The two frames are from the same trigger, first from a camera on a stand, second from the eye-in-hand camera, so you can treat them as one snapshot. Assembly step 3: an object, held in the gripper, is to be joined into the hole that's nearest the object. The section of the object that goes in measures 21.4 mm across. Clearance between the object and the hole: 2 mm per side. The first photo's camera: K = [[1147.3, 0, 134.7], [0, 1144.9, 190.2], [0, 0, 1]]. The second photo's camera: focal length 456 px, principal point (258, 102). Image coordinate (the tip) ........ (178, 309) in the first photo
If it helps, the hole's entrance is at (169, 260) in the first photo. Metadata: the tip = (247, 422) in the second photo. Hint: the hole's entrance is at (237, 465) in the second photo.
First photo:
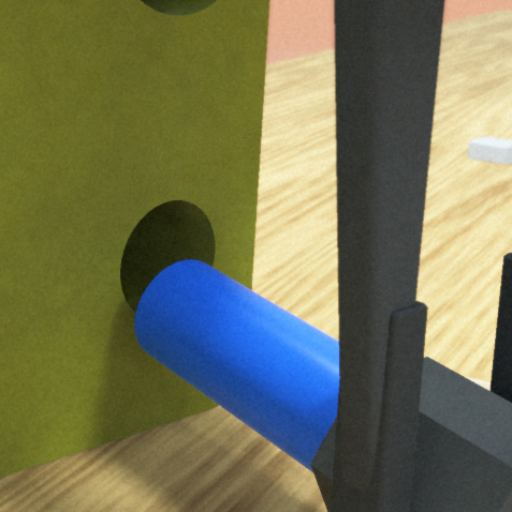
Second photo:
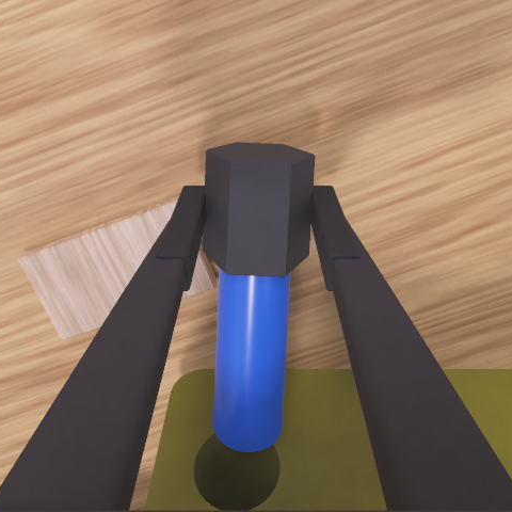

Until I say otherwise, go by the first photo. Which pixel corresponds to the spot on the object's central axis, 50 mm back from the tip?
(360, 428)

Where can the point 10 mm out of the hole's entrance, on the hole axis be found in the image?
(202, 273)

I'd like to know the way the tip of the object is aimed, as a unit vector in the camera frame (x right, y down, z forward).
[-0.58, -0.32, 0.75]

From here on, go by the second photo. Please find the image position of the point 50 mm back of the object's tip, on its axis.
(255, 267)

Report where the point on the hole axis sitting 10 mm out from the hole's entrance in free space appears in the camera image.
(236, 437)

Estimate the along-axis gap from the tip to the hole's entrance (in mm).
7 mm

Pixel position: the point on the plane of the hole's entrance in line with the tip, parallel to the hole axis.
(247, 440)

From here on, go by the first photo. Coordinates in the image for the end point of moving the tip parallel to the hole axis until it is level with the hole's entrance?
(156, 299)

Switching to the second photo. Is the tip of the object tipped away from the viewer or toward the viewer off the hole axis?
toward

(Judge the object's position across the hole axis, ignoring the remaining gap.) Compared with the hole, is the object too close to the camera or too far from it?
Too far

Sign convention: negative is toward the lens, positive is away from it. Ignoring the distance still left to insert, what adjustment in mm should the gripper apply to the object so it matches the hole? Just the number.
-8

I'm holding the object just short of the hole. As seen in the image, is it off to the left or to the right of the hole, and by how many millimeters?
To the right, 3 mm

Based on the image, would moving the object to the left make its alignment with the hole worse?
No
